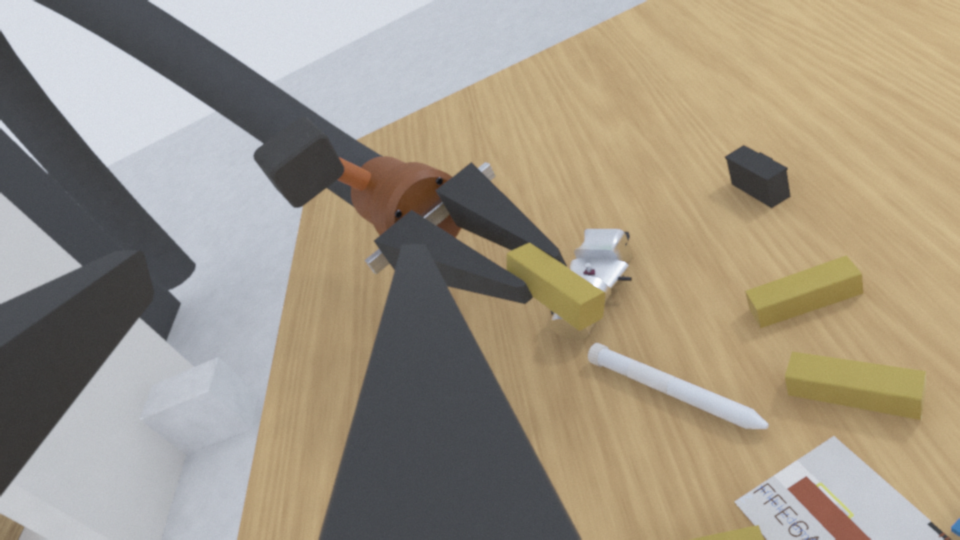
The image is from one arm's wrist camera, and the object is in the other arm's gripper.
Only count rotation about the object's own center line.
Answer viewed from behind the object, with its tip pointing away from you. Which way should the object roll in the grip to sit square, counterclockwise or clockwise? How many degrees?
21° clockwise
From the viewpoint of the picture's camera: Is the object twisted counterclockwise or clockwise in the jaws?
Clockwise
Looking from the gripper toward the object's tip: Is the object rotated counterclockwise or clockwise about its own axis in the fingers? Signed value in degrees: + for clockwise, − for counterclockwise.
-21
